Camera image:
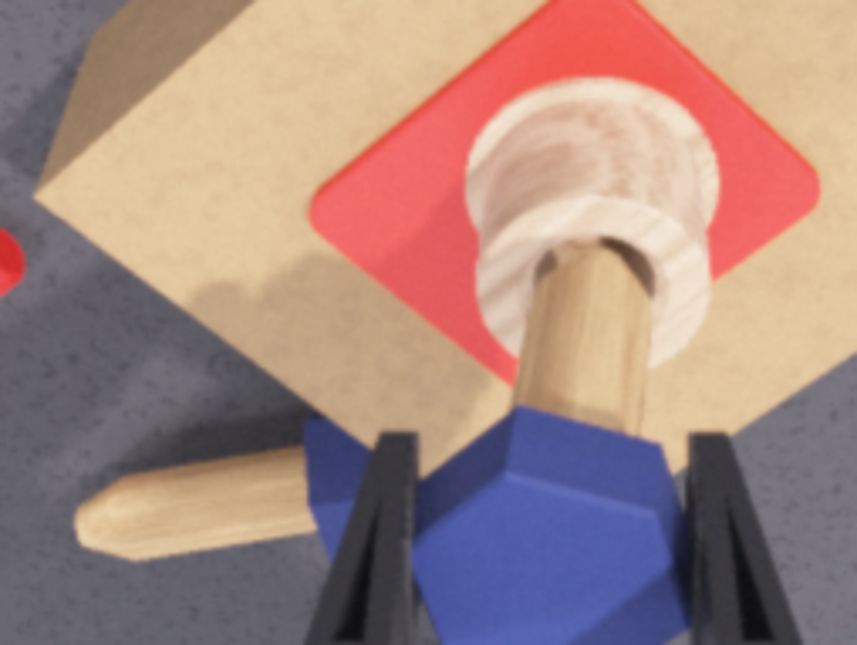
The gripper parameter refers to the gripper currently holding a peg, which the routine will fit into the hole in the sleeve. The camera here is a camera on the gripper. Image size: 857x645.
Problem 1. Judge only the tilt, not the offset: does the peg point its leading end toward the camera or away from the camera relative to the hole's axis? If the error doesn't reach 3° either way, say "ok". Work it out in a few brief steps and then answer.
If it were straight, the peg would be seen about 38° from end-on
It's seen about 34° from end-on
Its back end leans 38 - 34 = 4° toward the camera, so its leading end points away from the camera
So: away

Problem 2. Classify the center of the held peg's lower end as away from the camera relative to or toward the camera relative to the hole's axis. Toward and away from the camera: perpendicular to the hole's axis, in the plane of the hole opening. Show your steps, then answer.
Leading end at [597, 272], hole at [593, 293]
Gap along the axis ≈ 5.9 mm
Pushed straight in, it lands at [596, 237]
Its miss has a component of 55.2 px toward the camera
Scale that way ≈ 7.31 px/mm
Offset = 55.2 / 7.31 = 7.6 mm
So: toward

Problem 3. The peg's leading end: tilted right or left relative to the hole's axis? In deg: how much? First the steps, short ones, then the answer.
Leading end at [597, 272]
30 mm back along its center line: [568, 454]
If it were straight, that would be at [602, 473]
The difference has a component of 33.0 px left
At about 10.83 px/mm, that's 33.0 / 10.83 = 3.0 mm
Its back end leans asin(3.0 / 30) = 6° that way, so its leading end points right
So: right, 6°
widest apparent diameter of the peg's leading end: 59 px
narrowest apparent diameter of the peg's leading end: 49 px
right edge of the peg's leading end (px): [627, 273]
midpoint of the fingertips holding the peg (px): [553, 491]
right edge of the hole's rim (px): [657, 291]
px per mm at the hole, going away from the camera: 7.2
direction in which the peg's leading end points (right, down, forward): [0.11, -0.49, 0.86]
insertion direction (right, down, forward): [0.00, -0.56, 0.83]
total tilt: 7°
